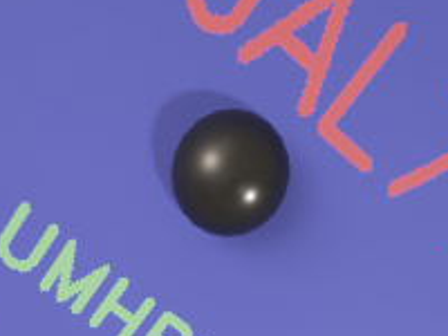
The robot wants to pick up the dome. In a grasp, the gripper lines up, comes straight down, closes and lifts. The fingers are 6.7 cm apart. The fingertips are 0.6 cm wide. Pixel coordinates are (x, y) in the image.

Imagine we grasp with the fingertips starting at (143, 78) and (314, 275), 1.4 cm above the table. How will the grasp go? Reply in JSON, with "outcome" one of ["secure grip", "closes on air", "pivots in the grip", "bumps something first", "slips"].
{"outcome": "slips"}
